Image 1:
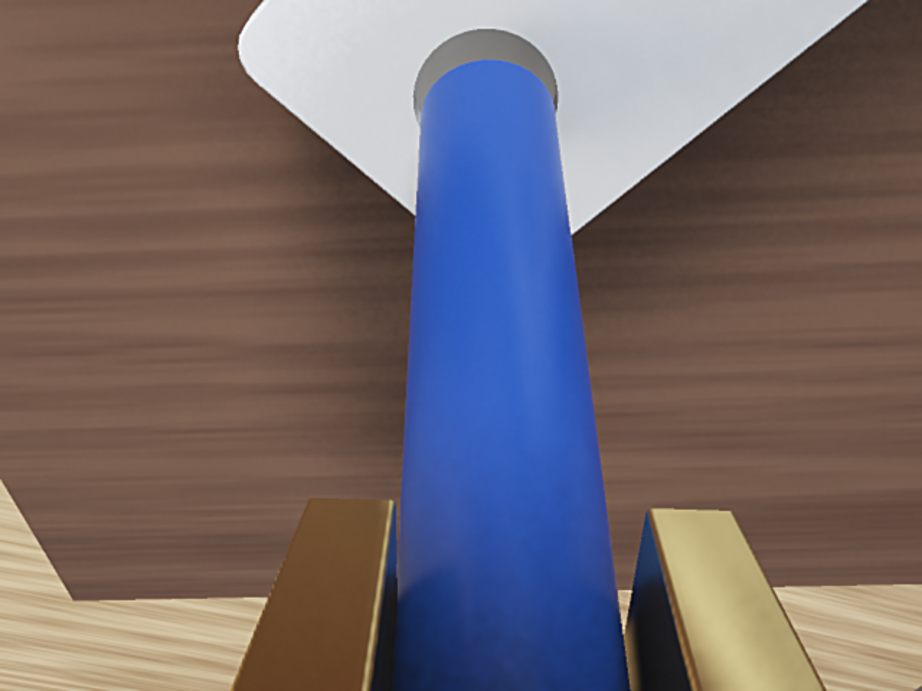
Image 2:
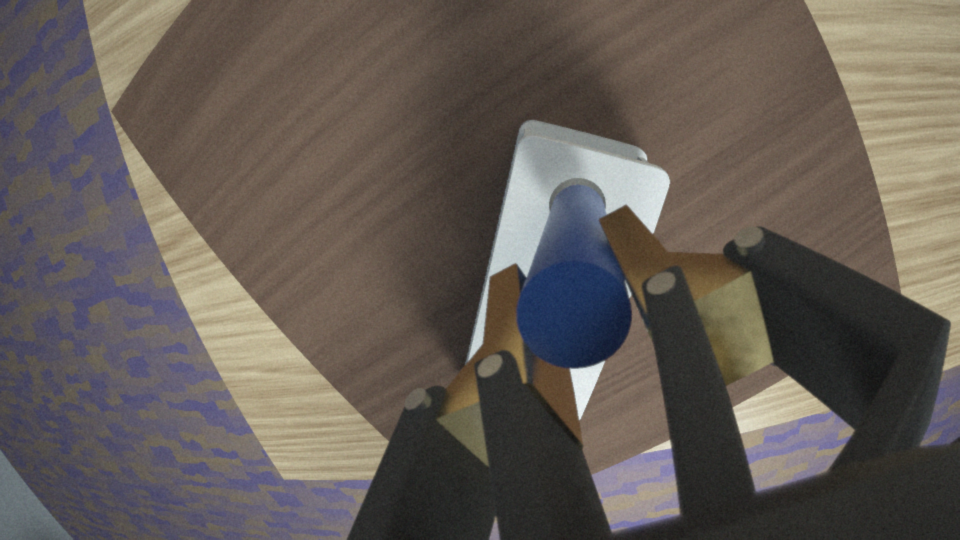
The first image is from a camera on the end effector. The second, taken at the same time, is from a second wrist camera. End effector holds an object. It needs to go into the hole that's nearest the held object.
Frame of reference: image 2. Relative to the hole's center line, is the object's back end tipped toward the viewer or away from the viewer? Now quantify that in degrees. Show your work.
If it were straight, the object would be seen about 19° from end-on
It's seen about 10° from end-on
Its back end leans 19 - 10 = 9° toward the viewer, so its tip points away from the viewer
Answer: Toward, 9 degrees
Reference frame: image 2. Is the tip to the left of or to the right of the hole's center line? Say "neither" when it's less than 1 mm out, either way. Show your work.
Tip at (578, 211), hole at (577, 205)
Gap along the axis ≈ 6.3 mm
Pushed straight in, it lands at (576, 205)
Its miss has a component of 0.7 px to the left
Scale that way ≈ 2.65 px/mm
Offset = 0.7 / 2.65 = 0.3 mm
Answer: neither
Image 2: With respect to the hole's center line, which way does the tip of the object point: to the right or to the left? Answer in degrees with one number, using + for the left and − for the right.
-3
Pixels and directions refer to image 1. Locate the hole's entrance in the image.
(485, 101)
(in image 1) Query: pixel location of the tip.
(487, 120)
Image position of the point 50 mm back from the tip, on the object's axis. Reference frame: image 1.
(498, 400)
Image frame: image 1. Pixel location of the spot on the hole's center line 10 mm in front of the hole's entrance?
(486, 131)
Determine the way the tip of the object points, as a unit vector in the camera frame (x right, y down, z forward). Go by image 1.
[0.00, -0.76, 0.65]
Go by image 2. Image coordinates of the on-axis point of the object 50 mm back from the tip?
(577, 243)
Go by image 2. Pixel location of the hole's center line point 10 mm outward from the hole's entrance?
(580, 214)
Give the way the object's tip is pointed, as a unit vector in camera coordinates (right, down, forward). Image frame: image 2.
[0.20, -0.29, 0.94]
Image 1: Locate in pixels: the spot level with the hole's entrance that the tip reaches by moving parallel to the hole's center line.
(487, 102)
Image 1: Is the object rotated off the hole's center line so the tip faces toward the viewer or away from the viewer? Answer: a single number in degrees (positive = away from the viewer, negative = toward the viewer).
-10
